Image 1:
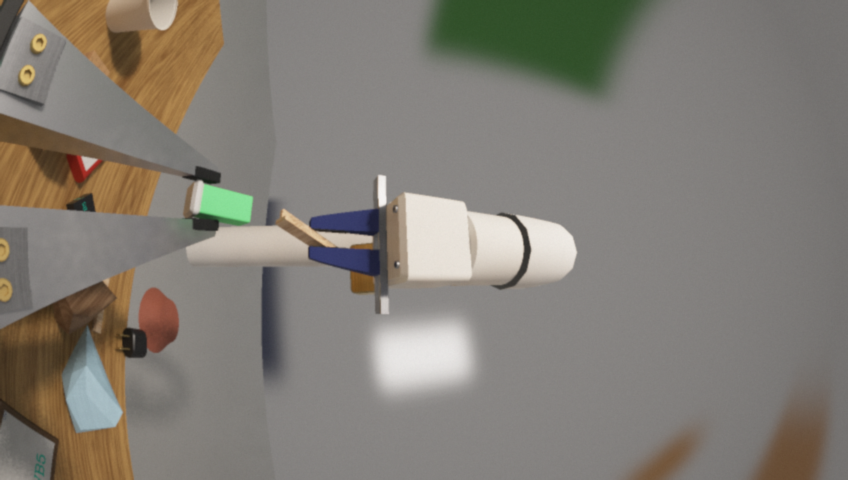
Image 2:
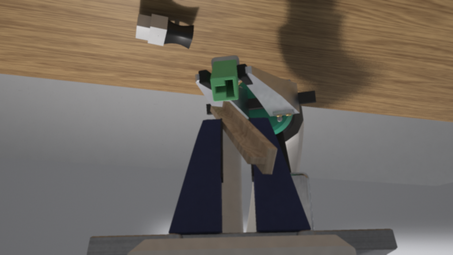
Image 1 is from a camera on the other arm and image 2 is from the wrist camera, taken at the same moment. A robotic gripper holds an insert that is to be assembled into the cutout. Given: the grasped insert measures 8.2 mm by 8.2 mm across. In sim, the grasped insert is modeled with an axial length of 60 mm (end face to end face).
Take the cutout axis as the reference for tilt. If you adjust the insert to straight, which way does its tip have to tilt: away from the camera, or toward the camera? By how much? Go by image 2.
Toward the camera, 12 degrees
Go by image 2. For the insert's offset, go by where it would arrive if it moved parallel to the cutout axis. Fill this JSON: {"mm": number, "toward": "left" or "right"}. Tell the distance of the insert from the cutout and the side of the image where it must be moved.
{"mm": 2, "toward": "right"}
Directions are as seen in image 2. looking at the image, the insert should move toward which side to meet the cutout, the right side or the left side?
the right side
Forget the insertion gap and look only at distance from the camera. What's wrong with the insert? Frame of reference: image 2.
Too far from the camera.
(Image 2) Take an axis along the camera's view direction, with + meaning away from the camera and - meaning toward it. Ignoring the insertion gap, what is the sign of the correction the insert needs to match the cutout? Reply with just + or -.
-
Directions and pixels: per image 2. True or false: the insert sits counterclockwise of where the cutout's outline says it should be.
False.
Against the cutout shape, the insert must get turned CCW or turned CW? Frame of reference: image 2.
CCW
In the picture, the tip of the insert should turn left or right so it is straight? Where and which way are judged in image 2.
right
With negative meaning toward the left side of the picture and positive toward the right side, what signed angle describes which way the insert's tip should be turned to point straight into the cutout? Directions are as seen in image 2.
+14°
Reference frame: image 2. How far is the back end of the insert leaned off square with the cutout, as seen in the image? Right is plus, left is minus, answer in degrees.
14°
